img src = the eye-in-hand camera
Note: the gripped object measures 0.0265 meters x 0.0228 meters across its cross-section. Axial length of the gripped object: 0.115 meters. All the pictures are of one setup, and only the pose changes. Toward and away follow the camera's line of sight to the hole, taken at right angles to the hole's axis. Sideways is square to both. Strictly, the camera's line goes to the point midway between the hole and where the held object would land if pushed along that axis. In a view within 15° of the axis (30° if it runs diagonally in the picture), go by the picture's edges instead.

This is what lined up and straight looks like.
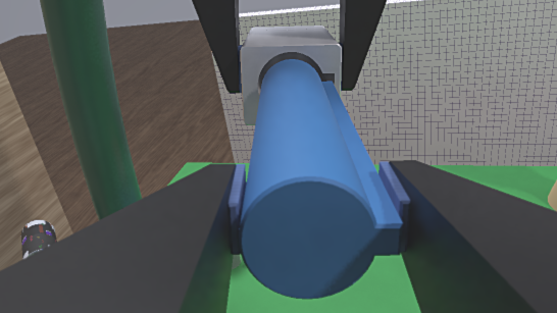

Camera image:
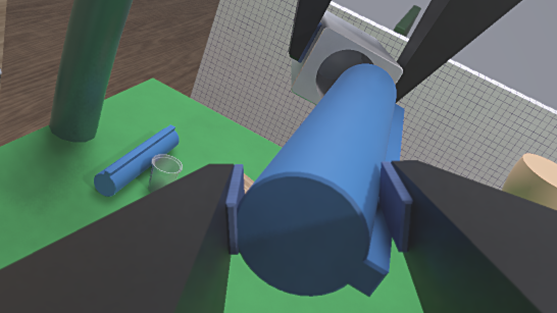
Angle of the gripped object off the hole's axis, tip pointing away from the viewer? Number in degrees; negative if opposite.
9.0
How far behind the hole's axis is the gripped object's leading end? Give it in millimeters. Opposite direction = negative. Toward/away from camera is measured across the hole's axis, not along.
-0.3
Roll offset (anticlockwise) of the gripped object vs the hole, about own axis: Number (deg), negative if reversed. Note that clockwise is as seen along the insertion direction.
1.1
